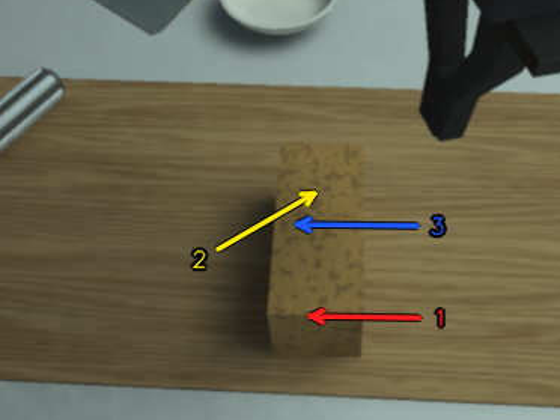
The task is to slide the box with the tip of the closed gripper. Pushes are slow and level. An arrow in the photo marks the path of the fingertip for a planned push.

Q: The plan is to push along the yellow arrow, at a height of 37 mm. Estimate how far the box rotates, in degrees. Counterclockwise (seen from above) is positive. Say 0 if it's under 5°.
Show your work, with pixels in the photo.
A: The push goes from (218, 249) to (314, 193).
In the photo, it goes mostly right.
The center of mass is at (319, 248). Projected to the push's height, it's at (318, 229).
The push's line passes above the center of mass.
Pushing right, above the center of mass, turns it clockwise.
Answer: -26
